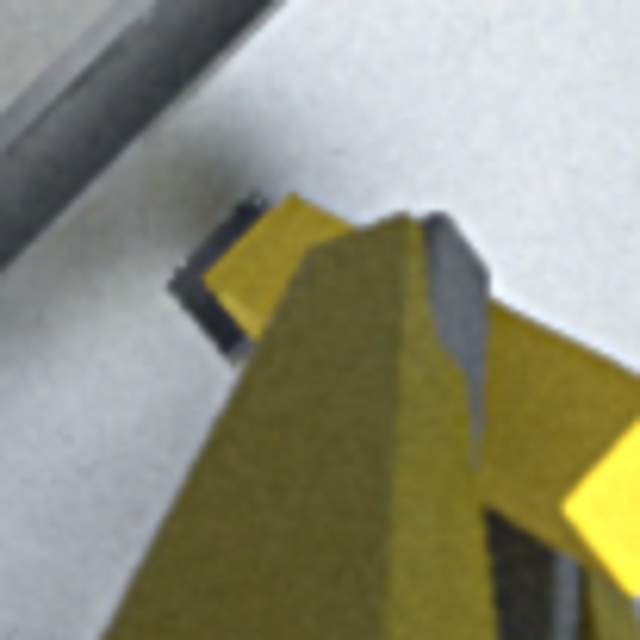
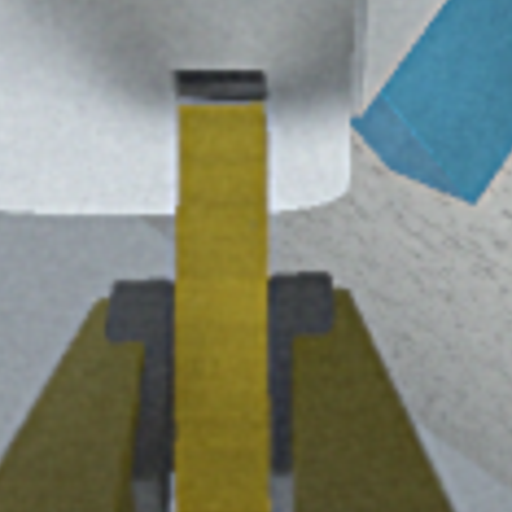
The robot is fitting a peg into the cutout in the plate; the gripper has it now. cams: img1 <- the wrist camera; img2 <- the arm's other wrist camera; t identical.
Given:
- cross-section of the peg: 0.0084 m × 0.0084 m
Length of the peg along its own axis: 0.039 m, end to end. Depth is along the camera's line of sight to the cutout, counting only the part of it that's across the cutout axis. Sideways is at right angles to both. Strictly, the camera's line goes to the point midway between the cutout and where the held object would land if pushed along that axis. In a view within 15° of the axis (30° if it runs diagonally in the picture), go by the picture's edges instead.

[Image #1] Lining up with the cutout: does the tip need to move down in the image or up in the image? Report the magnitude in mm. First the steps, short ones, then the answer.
Tip at [279, 276], cutout at [245, 281]
Gap along the axis ≈ 3.0 mm
Pushed straight in, it lands at [256, 264]
Its miss has a component of 19.9 px up in the image
Scale that way ≈ 14.61 px/mm
Offset = 19.9 / 14.61 = 1.4 mm
=> Down, 1.4 mm
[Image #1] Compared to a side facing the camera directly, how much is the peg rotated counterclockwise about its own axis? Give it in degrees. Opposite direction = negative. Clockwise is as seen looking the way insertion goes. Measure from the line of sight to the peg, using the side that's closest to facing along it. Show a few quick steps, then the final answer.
Across its tip, its midline runs from [235, 319] to [323, 233]
Square to the camera, that would run from [247, 329] to [311, 222]
So it's rolled about 17° clockwise
=> -17
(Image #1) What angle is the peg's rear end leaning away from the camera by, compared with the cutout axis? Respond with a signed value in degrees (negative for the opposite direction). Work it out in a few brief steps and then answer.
If it were straight, the peg would be seen about 36° from end-on
It's seen about 35° from end-on
Its rear end leans 36 - 35 = 1° towards the camera, so its tip points away from the camera
=> -1
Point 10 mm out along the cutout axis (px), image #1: [325, 323]
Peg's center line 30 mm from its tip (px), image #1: [545, 433]
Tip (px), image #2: [223, 119]
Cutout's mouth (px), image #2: [219, 85]
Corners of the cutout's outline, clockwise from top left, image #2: [171, 72], [261, 70], [265, 98], [180, 99]
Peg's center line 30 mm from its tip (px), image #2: [225, 424]
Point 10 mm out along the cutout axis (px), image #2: [218, 184]
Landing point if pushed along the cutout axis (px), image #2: [224, 89]
